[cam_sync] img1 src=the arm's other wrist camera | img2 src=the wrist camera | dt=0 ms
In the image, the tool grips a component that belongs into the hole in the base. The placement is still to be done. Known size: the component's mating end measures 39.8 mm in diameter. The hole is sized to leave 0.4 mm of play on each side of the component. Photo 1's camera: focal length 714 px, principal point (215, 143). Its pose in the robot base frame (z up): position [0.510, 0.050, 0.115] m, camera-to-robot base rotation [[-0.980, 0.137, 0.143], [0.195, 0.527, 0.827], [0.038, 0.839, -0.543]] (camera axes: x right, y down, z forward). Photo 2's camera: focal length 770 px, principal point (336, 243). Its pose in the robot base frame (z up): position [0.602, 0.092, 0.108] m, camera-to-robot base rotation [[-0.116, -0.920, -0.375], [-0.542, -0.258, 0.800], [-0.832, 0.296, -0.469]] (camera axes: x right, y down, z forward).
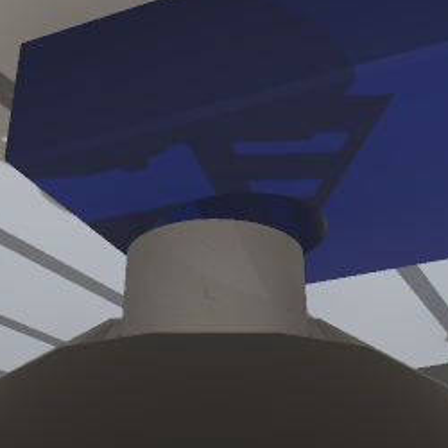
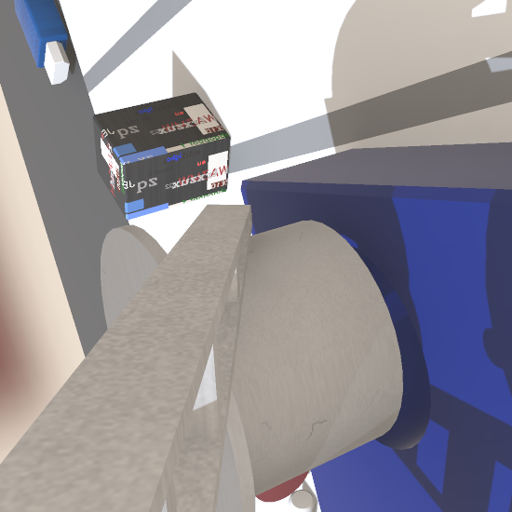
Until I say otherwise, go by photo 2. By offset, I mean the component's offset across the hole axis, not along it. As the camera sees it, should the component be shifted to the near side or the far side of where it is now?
the far side

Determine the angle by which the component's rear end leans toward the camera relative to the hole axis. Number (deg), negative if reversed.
1

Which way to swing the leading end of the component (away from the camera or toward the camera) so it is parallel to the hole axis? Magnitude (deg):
1° toward

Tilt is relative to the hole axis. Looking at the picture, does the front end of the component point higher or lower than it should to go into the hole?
lower

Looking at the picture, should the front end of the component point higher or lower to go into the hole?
higher
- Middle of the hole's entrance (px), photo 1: (239, 235)
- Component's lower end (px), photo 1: (215, 258)
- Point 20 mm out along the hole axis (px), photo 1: (244, 319)
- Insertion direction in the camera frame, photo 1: [-0.04, -0.84, 0.54]
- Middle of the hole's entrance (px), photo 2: (359, 344)
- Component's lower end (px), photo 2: (333, 329)
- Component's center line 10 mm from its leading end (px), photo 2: (284, 348)
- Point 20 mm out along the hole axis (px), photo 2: (263, 386)
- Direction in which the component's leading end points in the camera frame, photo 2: [0.83, -0.26, 0.49]
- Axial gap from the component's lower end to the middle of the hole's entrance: 6 mm
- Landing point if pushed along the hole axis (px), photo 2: (359, 318)
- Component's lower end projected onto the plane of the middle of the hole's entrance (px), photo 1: (214, 236)

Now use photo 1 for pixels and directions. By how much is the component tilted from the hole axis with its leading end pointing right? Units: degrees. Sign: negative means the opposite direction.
2

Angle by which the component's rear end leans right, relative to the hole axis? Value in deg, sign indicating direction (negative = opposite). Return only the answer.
-2
